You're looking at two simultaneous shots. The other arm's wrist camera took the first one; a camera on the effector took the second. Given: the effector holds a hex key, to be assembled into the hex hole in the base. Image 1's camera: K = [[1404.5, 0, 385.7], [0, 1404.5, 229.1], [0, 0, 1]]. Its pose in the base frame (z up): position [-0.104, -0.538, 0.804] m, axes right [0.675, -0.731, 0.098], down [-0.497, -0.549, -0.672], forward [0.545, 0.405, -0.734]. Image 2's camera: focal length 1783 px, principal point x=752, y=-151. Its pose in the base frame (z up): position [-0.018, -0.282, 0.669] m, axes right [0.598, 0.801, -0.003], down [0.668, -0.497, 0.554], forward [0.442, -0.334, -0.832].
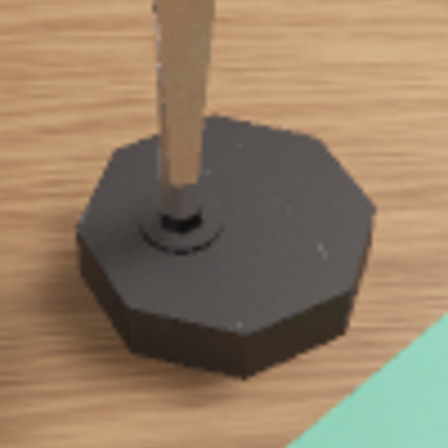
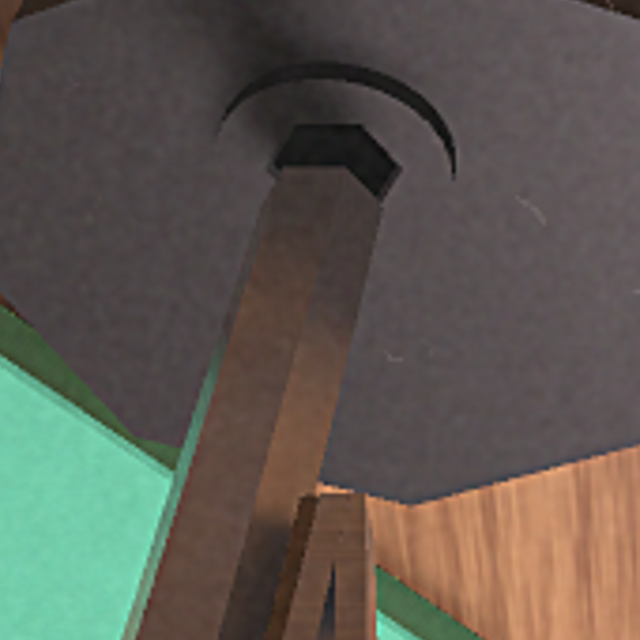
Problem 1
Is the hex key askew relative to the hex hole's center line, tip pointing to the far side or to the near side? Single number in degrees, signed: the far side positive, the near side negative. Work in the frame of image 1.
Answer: 0
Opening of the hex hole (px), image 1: x=181, y=217
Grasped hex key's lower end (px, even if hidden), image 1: x=180, y=206
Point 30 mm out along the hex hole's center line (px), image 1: x=179, y=123
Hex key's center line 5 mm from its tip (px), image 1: x=180, y=191
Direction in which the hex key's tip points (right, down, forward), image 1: [-0.09, 0.67, 0.73]
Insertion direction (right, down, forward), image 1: [-0.10, 0.67, 0.73]
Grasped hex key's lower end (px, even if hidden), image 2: x=323, y=201
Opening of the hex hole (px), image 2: x=333, y=168
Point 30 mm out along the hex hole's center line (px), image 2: x=245, y=482
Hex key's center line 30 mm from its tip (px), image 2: x=231, y=529
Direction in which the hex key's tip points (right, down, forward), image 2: [0.00, -0.55, 0.84]
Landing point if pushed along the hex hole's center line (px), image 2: x=333, y=167
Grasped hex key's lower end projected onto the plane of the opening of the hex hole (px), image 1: x=180, y=217
